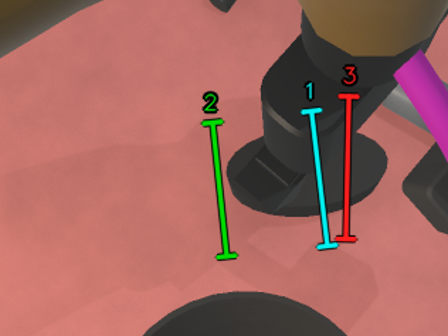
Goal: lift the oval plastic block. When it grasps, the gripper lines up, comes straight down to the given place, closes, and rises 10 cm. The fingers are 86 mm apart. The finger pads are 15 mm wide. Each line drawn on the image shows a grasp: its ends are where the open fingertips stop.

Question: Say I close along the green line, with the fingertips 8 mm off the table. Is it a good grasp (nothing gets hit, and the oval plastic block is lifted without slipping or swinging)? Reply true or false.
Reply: false
